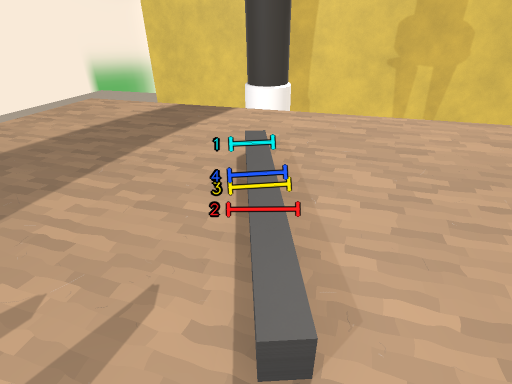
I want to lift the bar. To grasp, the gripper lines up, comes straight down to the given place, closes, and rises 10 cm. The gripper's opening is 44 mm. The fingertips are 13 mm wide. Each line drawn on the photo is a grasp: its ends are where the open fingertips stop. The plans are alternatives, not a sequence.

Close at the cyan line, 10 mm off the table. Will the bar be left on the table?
No.

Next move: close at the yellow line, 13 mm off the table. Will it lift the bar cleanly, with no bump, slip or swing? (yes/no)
yes
